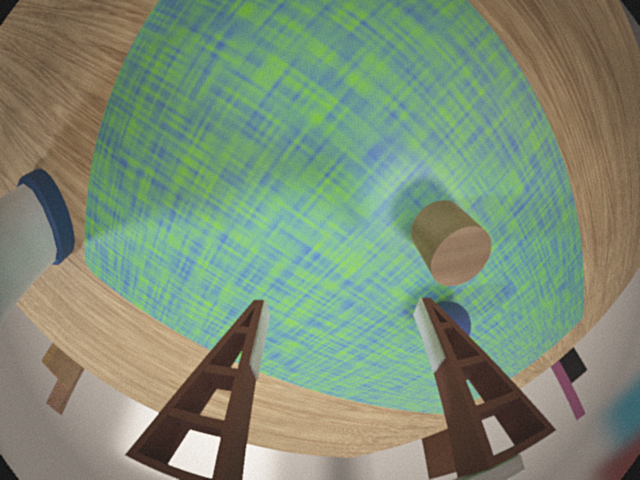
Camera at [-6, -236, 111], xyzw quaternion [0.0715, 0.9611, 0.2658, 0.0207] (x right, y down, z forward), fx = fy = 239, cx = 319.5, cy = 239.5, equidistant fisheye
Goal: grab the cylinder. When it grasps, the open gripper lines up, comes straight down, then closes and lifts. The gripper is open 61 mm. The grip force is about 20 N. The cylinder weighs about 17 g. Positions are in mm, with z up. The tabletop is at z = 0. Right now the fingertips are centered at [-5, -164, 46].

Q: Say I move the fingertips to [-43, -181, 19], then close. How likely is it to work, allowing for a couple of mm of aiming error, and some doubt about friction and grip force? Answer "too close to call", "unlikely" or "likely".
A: unlikely

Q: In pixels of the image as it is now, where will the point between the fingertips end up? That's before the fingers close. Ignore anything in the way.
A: [416, 228]
